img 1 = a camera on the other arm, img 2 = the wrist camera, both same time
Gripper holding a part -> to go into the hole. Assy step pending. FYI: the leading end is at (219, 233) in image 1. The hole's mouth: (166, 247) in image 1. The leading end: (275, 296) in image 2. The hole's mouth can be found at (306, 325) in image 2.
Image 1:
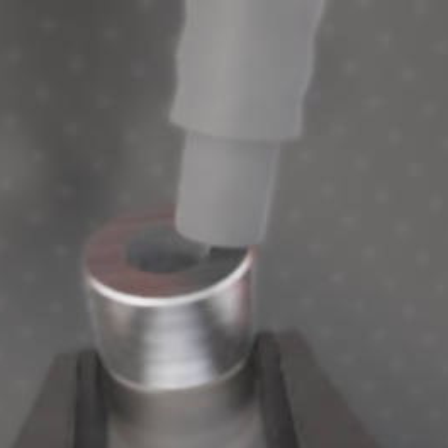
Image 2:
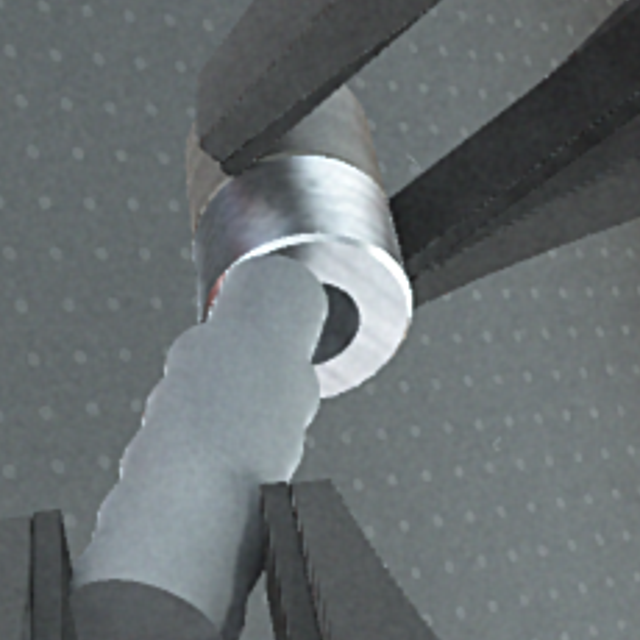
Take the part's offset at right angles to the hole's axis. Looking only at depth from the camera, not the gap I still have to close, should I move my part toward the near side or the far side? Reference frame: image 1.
Toward the far side.
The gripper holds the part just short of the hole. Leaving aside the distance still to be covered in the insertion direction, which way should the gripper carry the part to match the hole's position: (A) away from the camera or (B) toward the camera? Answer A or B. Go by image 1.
A
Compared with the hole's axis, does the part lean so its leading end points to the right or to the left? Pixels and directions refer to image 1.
left
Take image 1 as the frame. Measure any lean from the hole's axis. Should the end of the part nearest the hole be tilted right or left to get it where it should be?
right
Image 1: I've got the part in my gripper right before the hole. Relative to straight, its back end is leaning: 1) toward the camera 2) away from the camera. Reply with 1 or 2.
2
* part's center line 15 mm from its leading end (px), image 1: (246, 50)
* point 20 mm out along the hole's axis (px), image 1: (142, 22)
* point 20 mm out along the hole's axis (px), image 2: (338, 519)
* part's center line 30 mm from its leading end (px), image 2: (151, 616)
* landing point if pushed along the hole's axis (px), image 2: (273, 282)
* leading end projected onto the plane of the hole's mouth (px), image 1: (219, 248)
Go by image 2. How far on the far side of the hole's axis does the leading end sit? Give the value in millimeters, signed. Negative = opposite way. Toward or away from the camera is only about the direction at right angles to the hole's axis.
-4.5
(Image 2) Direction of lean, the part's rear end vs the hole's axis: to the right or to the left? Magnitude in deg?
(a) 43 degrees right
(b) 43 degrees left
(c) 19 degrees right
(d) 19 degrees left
d
